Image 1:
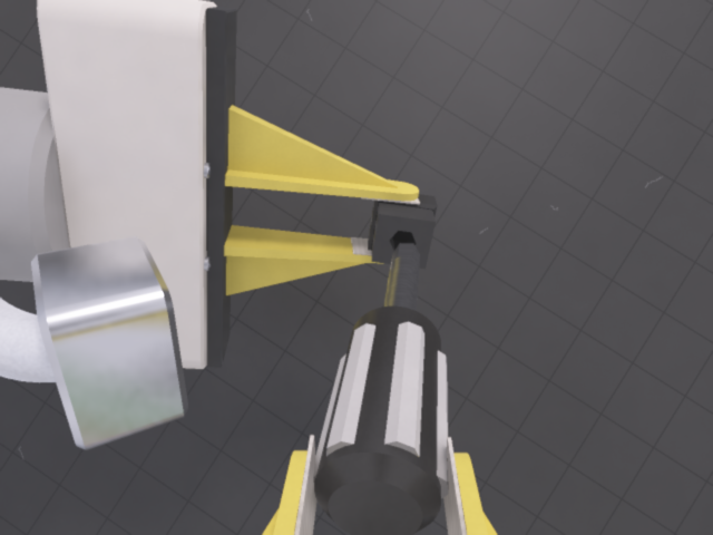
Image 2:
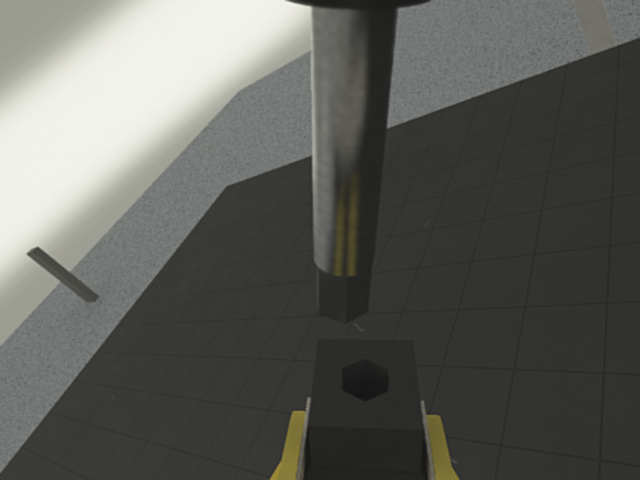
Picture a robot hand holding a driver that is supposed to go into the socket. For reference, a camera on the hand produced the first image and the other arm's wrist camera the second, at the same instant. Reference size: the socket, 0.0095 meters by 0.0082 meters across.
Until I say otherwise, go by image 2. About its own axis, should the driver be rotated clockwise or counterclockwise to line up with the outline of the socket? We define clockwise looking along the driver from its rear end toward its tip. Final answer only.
Clockwise
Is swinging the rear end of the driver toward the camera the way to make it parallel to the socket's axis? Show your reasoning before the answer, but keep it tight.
Tip at (341,305)
30 mm back along its center line: (349,122)
If it were straight, that would be at (334,113)
The difference has a component of 7.6 px toward the camera
At about 2.7 px/mm, that's 7.6 / 2.7 = 2.8 mm
Its rear end leans asin(2.8 / 30) = 5° that way, so its tip points away from the camera
Answer: No
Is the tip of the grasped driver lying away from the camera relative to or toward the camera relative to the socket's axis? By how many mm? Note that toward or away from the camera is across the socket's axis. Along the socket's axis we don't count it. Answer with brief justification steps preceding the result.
Image 2: tip at (341,305), socket at (365,379)
Image 1: tip at (406,253), socket at (402,242)
Let g be the gap along the axis, d the offset away from image 2's camera, and s the offset to the right in image 2
s ≈ -3.6 mm
In image 2 it looks 10.9 mm out along the axis: 0.66 g + 0.75 d + 0.02 s = 10.9
In image 1 it looks 0.8 mm across the axis (right is positive): 0.97 d - 0.22 s = 0.8
Solving: g = 16.6 mm, d = 0.0 mm
Answer: 0.0 mm
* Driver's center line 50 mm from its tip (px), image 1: (394,353)
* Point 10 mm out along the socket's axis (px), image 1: (403,254)
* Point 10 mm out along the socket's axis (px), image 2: (364,337)
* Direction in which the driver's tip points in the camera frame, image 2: [0.00, 0.78, 0.62]
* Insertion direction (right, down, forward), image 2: [0.05, 0.84, 0.54]
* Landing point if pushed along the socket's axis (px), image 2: (344,379)
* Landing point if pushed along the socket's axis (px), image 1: (404,232)
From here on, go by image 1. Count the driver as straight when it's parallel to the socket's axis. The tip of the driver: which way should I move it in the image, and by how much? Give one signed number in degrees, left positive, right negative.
6°
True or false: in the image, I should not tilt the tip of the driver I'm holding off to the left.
False
